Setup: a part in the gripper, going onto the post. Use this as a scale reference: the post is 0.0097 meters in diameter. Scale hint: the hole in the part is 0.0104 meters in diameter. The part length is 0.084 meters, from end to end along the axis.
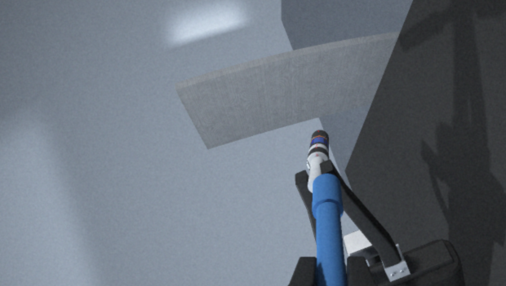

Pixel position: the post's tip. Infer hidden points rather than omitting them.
(316, 186)
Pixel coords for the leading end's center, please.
(326, 185)
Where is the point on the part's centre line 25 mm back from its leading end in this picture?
(328, 212)
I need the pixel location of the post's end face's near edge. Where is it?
(316, 178)
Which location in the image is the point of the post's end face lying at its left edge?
(307, 185)
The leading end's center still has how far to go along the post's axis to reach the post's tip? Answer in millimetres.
2.3 mm
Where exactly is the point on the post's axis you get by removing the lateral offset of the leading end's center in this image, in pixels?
(315, 187)
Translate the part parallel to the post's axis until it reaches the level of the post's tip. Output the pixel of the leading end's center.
(326, 183)
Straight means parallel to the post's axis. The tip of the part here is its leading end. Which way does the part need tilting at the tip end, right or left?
Right
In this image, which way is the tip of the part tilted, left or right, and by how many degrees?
Left, 2 degrees
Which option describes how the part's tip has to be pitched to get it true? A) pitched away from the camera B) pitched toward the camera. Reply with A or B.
A
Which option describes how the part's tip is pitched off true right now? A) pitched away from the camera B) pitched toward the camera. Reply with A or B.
B
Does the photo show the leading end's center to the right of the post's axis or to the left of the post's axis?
Right
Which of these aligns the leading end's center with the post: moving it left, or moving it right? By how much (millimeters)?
6.1 mm left
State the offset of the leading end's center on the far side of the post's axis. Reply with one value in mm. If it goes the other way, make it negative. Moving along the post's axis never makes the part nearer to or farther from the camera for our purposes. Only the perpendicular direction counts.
-1.6
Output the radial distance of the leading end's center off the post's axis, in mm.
6.3
